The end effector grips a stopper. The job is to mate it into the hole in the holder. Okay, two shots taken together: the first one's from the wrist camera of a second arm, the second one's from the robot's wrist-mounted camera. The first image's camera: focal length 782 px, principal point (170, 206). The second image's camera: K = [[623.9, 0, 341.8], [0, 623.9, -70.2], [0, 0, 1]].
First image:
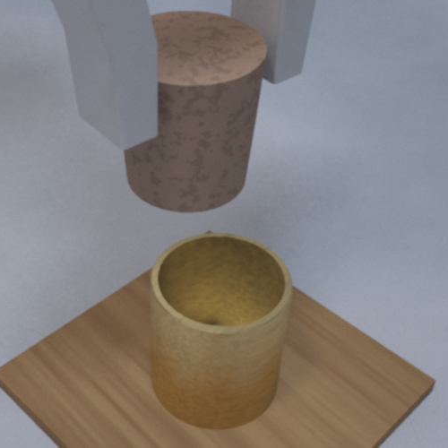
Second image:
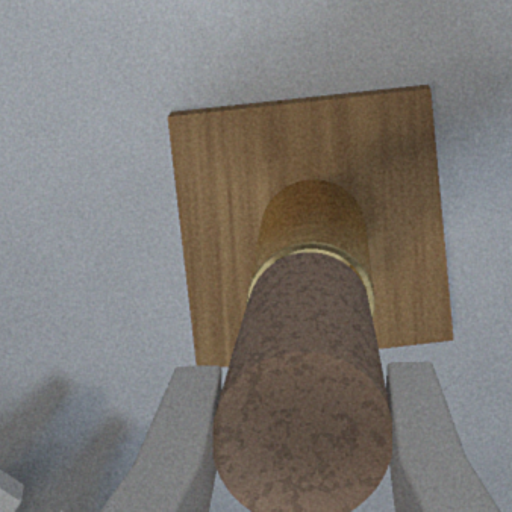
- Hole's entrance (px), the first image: (221, 278)
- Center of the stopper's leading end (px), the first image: (186, 174)
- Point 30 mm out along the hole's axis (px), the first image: (228, 183)
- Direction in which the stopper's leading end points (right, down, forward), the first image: [-0.01, 0.77, 0.64]
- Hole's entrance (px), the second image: (310, 305)
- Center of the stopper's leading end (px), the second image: (308, 311)
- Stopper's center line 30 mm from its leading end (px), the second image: (303, 418)
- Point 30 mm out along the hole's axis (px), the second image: (308, 392)
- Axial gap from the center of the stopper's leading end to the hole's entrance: 23.7 mm
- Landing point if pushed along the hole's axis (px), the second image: (310, 253)
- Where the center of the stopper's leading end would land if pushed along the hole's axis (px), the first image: (184, 247)

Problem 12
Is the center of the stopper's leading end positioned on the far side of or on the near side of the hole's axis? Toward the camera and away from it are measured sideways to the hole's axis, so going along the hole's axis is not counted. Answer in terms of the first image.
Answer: Far side

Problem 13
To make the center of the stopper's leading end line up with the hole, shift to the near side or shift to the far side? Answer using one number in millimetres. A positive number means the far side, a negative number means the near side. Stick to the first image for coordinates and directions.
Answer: -10.9

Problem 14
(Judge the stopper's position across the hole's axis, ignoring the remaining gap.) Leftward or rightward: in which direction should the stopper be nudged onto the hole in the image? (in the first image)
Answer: Rightward
